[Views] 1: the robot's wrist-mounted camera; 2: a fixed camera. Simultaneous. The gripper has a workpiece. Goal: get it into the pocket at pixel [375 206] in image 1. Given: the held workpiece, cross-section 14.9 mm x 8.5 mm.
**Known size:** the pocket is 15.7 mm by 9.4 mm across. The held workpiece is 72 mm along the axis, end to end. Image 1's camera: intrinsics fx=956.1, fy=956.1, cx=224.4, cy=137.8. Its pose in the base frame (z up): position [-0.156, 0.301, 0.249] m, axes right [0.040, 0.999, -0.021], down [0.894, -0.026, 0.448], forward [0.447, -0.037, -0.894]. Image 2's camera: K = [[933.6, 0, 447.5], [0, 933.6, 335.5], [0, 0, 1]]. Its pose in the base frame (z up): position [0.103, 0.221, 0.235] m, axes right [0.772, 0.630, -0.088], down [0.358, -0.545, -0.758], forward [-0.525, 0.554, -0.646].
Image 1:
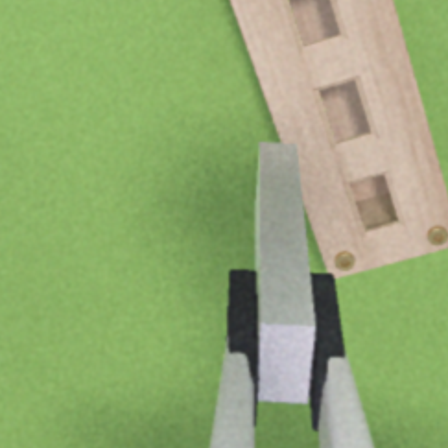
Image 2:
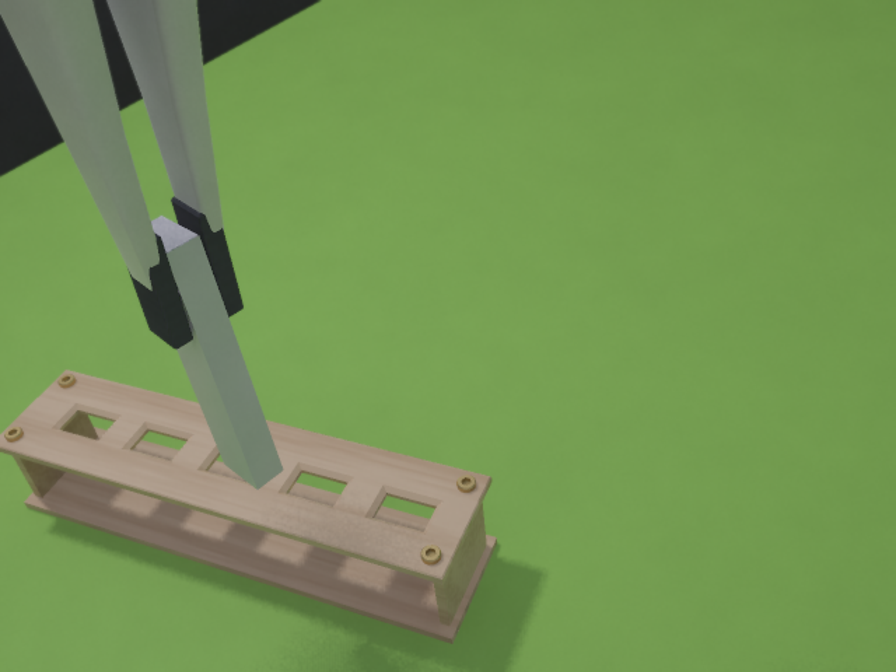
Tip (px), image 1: [276, 172]
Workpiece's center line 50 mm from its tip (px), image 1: [281, 290]
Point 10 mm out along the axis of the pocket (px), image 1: [380, 226]
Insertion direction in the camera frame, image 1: [0.02, -0.45, 0.89]
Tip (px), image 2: [253, 467]
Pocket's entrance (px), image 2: [404, 508]
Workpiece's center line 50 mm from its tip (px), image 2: [195, 316]
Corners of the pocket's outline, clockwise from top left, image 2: [385, 489], [436, 503], [423, 529], [371, 514]
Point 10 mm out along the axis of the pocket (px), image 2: [399, 485]
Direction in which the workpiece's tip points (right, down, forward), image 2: [0.14, 0.78, 0.62]
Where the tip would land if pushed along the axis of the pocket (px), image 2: [274, 529]
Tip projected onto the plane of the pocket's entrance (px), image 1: [273, 123]
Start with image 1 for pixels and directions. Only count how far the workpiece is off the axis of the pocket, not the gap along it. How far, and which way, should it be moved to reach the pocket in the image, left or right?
22.6 mm right
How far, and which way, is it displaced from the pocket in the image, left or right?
22.6 mm left
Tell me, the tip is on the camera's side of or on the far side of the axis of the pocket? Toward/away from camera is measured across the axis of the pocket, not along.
Camera's side
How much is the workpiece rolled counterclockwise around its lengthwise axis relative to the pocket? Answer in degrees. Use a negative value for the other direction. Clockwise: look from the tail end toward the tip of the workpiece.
-22
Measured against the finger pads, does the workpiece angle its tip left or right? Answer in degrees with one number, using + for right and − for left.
1
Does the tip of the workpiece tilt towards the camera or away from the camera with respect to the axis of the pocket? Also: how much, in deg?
Away, 4°
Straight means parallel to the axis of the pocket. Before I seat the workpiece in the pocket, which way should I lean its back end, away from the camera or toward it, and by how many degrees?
Away from the camera, by 4 degrees.
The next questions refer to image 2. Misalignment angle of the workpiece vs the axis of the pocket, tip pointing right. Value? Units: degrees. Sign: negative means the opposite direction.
2
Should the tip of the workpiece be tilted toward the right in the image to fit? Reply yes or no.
no
